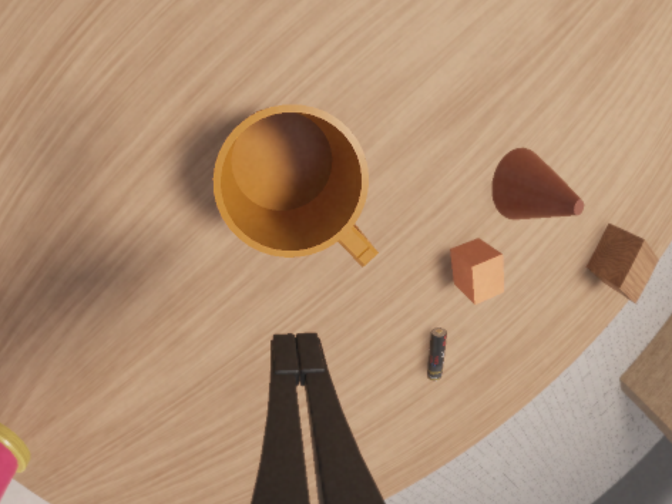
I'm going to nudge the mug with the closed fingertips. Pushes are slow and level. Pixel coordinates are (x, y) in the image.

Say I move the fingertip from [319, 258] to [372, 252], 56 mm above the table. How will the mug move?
It slides, and turns counterclockwise by about 10° (seen from above).
